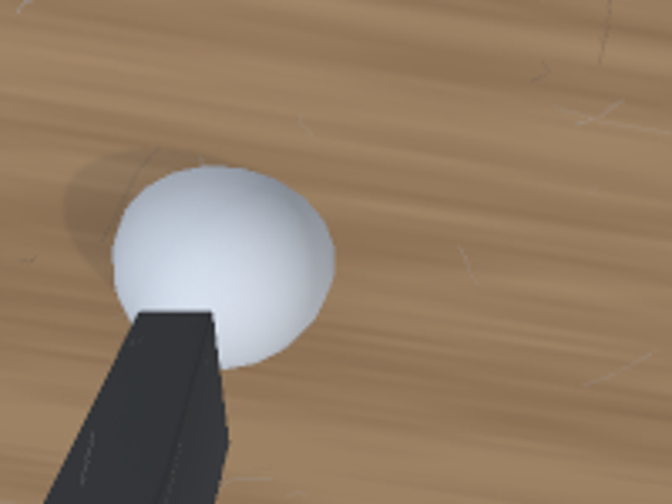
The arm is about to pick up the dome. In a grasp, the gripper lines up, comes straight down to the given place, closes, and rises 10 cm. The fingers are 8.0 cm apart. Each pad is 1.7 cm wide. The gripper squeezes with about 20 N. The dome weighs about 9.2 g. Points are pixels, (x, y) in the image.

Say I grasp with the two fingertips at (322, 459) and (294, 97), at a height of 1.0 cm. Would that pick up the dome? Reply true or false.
false
